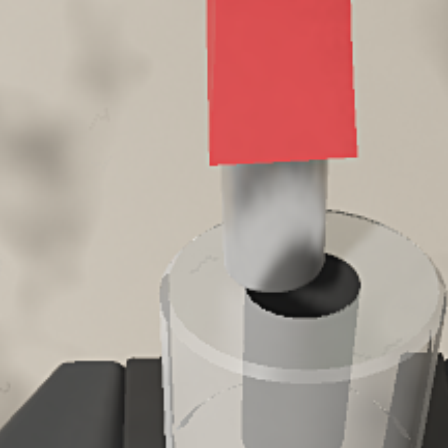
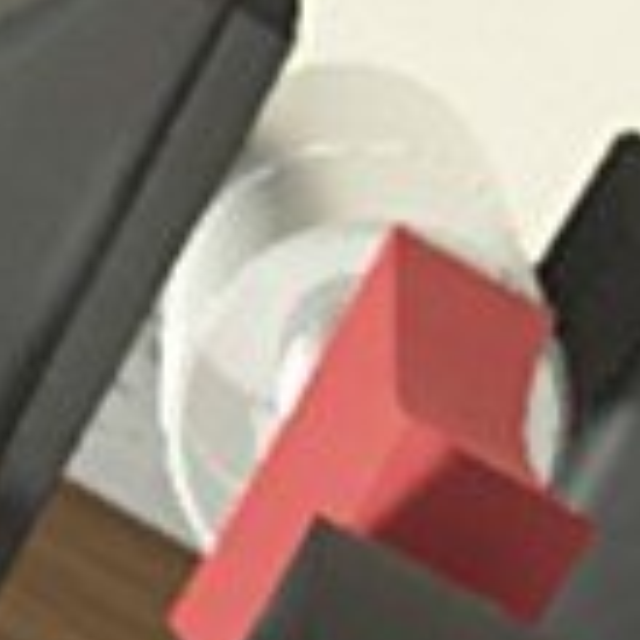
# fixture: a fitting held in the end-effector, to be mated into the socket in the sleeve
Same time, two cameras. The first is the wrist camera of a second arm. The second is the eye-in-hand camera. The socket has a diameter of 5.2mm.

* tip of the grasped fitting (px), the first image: (274, 263)
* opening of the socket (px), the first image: (302, 283)
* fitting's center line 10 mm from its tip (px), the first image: (275, 42)
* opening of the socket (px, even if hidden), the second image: (368, 430)
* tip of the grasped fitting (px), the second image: (354, 380)
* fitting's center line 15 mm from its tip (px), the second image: (359, 540)
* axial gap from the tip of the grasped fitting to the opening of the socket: 0.000 m
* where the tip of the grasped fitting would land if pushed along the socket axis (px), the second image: (354, 378)
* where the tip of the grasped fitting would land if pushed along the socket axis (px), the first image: (273, 267)
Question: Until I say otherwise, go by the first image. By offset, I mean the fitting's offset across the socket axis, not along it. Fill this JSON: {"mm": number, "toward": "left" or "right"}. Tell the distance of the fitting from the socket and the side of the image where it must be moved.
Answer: {"mm": 1, "toward": "right"}
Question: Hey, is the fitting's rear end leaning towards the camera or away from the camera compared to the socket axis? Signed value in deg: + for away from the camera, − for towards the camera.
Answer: -1
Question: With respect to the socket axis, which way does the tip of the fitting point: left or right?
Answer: right
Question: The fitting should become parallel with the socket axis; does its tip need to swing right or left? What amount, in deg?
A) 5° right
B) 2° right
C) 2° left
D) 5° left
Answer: C
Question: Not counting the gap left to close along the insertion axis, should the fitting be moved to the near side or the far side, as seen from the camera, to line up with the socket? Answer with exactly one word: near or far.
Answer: near
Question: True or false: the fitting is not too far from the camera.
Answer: False
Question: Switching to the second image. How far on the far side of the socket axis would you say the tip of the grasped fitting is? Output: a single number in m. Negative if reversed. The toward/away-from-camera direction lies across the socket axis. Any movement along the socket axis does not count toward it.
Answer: -0.002
